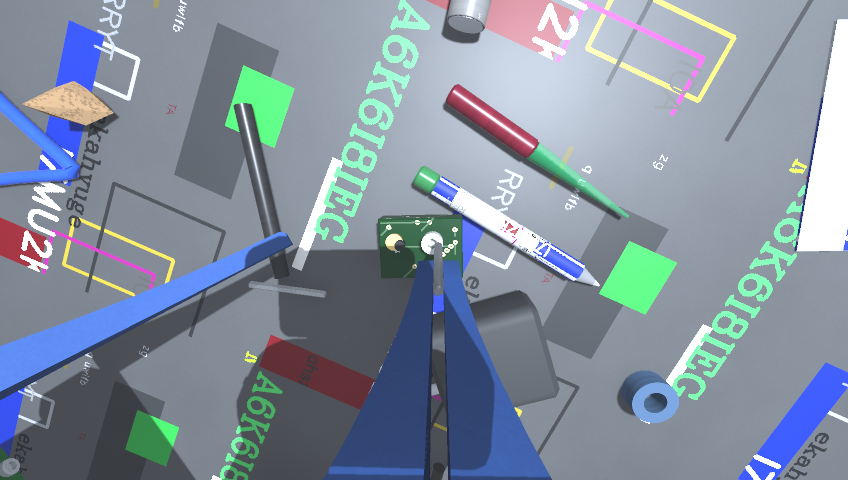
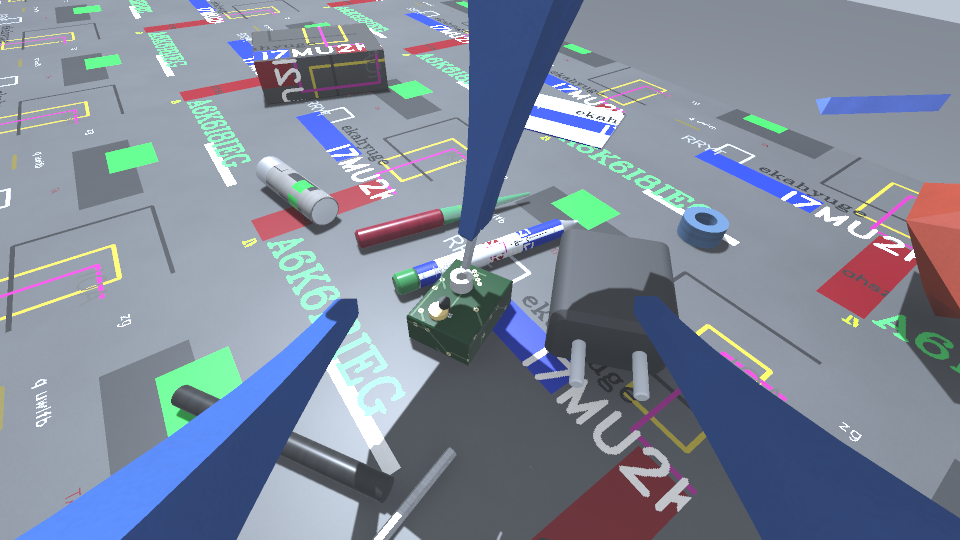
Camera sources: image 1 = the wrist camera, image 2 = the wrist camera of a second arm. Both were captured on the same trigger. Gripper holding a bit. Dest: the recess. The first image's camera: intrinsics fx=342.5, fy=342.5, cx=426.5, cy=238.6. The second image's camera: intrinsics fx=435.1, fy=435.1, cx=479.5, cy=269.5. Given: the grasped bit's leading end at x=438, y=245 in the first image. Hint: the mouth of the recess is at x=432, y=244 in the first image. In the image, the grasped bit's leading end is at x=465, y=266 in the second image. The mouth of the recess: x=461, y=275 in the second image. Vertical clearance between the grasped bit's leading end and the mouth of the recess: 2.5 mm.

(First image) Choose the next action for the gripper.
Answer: Swing the bit's tail end 9.7 deg toward the top of the picture, pivoting on its tip. Shift the bit 2.4 mm to the left. Then push it straight in.
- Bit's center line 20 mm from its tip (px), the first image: x=438, y=268
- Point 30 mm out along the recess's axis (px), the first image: x=428, y=264
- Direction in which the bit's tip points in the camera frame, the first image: [0.03, -0.35, 0.94]
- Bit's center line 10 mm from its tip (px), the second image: x=470, y=247
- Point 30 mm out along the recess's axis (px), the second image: x=461, y=206
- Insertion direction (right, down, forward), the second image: [-0.02, 0.72, 0.70]
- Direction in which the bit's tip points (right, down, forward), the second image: [-0.18, 0.66, 0.73]
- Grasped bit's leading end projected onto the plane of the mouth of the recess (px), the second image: x=465, y=271
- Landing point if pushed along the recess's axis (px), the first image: x=438, y=244
